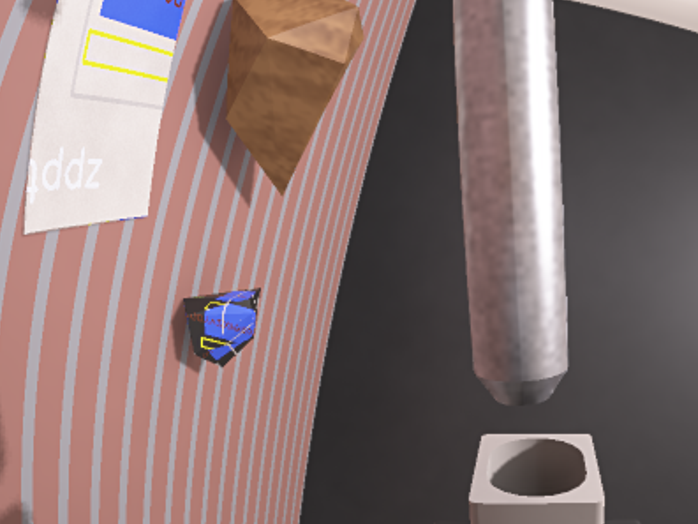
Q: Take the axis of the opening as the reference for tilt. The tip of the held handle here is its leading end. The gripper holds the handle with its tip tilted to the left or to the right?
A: The tip is tilted to the right.

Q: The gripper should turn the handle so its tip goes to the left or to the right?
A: So the tip goes to the left.

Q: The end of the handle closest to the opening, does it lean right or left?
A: It leans right.

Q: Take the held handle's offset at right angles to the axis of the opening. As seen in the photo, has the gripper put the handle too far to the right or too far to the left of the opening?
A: It has put it too far to the left.
